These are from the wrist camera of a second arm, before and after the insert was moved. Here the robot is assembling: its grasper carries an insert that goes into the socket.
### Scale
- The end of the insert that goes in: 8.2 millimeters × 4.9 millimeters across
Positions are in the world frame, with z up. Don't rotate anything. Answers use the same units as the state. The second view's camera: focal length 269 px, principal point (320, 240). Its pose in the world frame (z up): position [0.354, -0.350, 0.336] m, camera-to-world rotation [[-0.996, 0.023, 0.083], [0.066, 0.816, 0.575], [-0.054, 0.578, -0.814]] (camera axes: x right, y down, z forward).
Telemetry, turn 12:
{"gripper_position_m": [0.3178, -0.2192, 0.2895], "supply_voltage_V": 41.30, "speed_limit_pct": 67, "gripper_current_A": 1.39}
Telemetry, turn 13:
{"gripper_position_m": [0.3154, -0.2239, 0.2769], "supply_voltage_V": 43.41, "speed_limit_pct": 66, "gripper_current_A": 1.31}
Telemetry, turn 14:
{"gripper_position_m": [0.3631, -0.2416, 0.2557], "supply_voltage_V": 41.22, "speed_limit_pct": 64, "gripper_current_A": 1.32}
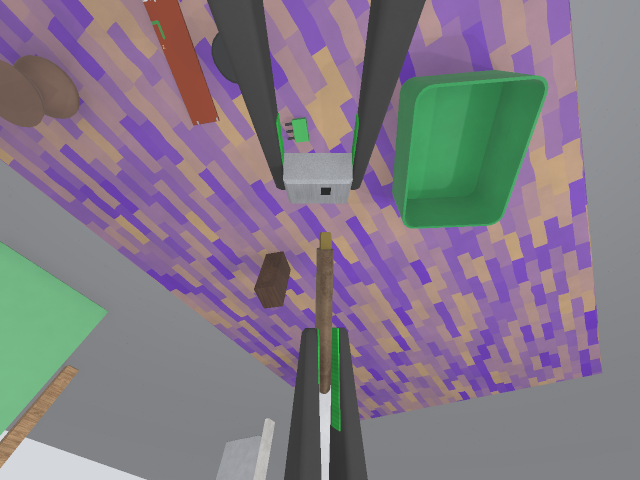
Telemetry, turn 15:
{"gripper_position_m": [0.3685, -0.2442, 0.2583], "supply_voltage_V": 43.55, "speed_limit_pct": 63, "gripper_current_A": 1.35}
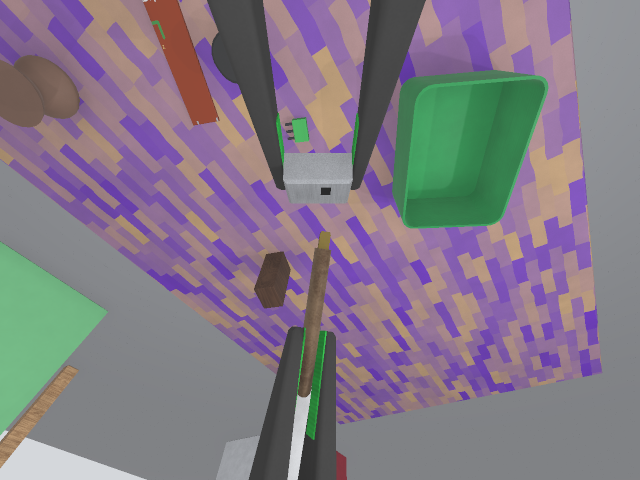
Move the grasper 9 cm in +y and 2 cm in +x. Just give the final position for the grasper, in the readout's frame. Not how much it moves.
[0.3885, -0.1542, 0.2583]
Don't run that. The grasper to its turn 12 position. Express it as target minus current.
[-0.0507, 0.0250, 0.0312]
